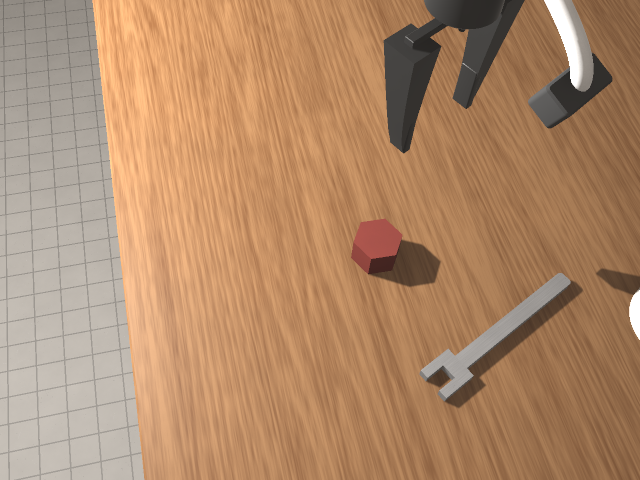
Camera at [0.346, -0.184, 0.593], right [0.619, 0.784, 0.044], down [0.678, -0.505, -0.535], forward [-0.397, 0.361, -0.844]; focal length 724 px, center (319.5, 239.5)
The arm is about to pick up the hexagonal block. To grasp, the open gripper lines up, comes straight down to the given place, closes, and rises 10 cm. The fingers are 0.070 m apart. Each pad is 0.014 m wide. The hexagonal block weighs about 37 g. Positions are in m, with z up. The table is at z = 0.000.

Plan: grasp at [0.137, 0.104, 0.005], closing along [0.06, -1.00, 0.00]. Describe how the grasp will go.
It slips out as the fingers close.
